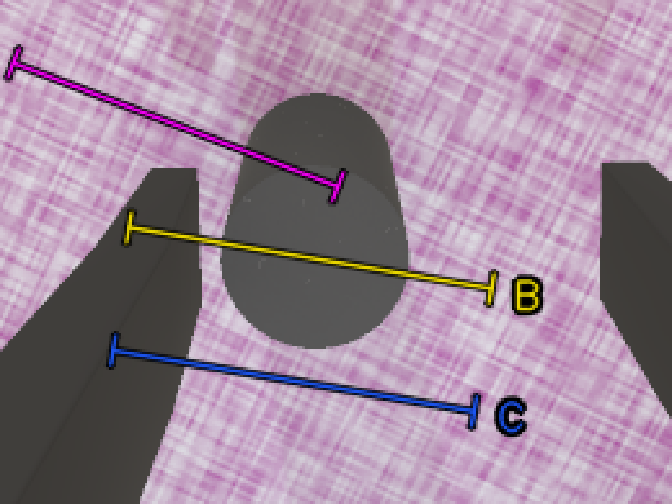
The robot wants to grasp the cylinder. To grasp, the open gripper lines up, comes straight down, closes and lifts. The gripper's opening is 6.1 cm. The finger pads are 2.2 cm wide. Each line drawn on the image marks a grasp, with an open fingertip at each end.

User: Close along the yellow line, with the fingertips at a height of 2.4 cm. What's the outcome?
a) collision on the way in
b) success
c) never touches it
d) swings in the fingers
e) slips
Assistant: b
